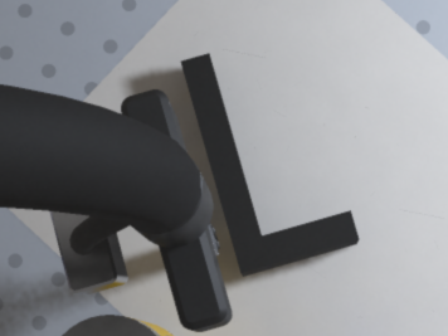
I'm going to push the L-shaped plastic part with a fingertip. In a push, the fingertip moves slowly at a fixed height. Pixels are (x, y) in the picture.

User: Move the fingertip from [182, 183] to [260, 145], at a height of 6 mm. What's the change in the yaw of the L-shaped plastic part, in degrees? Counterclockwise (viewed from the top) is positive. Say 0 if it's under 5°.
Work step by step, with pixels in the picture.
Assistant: In the picture, it goes mostly right.
The center of mass is at [250, 187].
The push's line passes above the center of mass.
Pushing right, above the center of mass, turns it clockwise.
Answer: -33
